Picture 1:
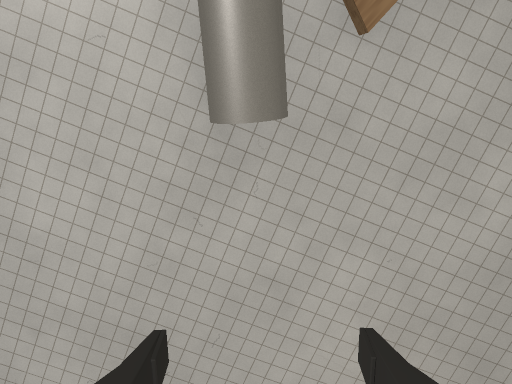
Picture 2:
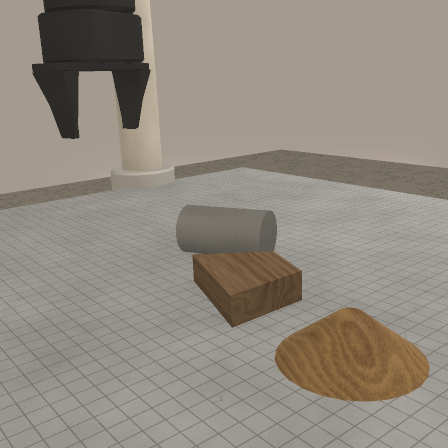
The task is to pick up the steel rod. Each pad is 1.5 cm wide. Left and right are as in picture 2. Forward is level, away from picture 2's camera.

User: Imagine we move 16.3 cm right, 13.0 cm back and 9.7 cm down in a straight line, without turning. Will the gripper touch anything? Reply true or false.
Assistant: true
